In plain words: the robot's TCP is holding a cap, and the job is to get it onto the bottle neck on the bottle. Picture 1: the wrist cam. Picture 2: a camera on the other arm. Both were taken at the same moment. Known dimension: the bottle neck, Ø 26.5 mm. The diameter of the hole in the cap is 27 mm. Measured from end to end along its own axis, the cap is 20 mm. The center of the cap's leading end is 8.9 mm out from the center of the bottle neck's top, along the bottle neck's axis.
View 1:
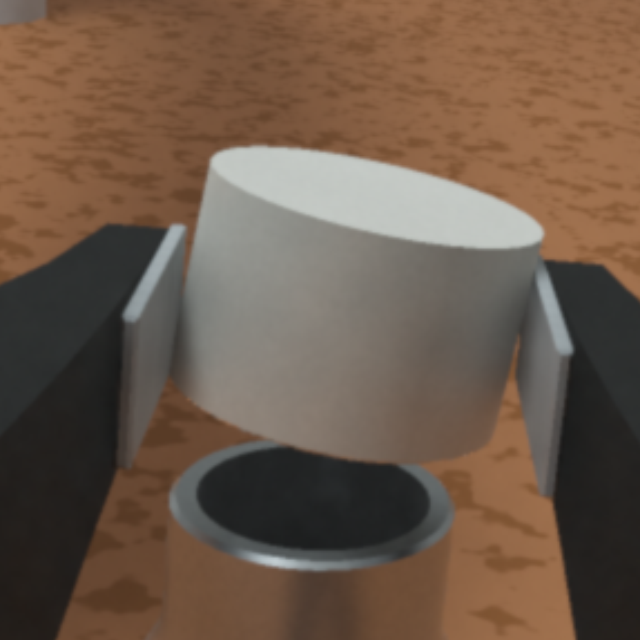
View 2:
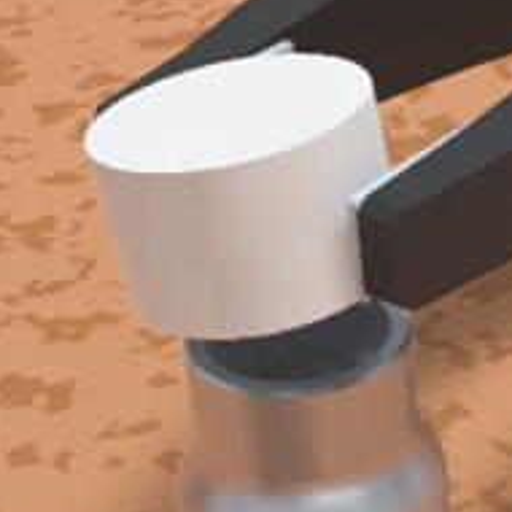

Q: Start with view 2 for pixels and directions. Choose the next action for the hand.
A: Tilt the cap's top 8 deg right and 3 deg toward the camera, pivoting on its lower end. Shift the cap 2.4 mm right and 1.0 mm away from the camera. Then slide it straight on.
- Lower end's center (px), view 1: (333, 395)
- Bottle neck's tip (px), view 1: (314, 494)
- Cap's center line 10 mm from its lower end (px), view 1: (356, 294)
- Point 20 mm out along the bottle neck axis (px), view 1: (331, 291)
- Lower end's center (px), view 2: (270, 269)
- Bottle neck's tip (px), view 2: (298, 330)
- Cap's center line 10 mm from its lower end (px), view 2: (250, 190)
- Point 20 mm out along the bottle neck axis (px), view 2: (283, 175)
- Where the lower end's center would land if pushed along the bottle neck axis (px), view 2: (277, 336)
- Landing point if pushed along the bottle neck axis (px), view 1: (326, 484)
